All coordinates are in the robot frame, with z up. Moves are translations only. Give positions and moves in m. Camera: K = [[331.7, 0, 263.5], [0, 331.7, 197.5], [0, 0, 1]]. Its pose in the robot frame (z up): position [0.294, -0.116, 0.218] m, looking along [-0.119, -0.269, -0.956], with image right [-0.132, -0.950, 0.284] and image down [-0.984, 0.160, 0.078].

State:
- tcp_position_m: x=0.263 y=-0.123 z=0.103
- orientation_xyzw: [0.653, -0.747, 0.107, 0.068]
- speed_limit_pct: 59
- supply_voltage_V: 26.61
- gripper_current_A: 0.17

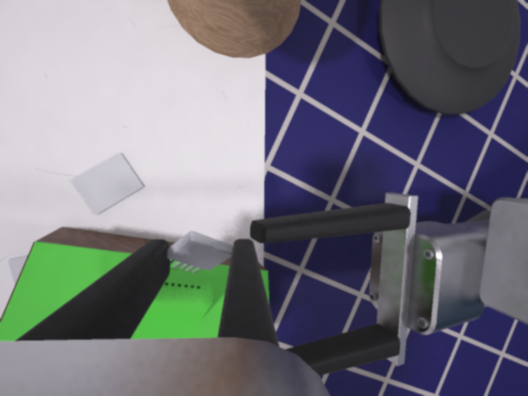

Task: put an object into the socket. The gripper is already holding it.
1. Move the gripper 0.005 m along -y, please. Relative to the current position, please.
x=0.000 y=-0.005 z=0.000
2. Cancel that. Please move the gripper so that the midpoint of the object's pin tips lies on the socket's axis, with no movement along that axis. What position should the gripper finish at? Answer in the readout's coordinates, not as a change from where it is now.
x=0.262 y=-0.127 z=0.103
